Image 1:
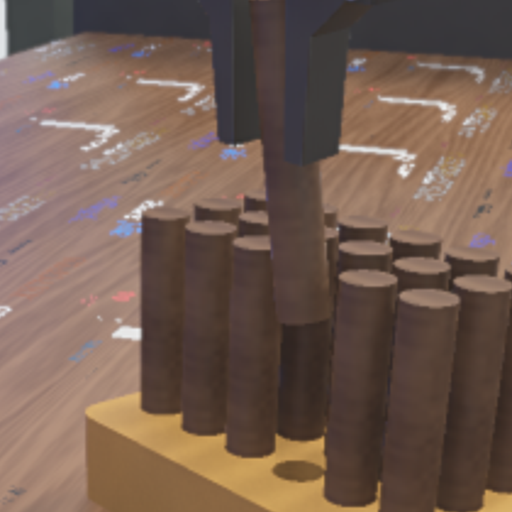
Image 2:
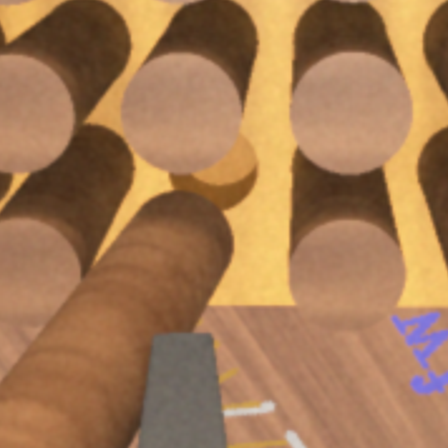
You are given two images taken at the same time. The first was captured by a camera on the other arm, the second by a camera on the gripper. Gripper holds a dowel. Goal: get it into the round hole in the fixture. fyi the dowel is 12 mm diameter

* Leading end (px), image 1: [303, 317]
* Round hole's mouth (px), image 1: [298, 471]
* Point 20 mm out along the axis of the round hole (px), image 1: [303, 389]
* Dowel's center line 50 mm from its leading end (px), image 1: [285, 76]
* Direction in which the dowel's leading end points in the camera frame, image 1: [0.11, 0.91, 0.41]
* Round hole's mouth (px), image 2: [212, 168]
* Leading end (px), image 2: [181, 241]
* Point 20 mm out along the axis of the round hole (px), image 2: [202, 204]
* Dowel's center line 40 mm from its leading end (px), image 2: [81, 390]
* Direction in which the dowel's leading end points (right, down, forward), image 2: [0.23, -0.41, 0.88]
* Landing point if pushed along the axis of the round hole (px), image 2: [203, 168]
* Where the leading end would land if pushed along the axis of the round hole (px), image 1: [294, 469]
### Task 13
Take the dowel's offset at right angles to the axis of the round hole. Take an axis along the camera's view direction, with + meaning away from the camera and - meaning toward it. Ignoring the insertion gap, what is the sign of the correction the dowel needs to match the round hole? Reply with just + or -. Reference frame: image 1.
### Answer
-
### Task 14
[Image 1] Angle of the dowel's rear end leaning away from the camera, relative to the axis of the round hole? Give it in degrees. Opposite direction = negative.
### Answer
3
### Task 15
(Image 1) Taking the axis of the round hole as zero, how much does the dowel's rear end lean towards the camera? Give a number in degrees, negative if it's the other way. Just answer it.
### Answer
-3
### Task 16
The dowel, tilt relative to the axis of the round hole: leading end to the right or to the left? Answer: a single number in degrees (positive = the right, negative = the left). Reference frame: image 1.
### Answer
8
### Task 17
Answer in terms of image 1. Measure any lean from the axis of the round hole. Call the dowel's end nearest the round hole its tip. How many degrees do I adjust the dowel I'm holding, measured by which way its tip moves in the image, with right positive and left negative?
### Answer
-8°
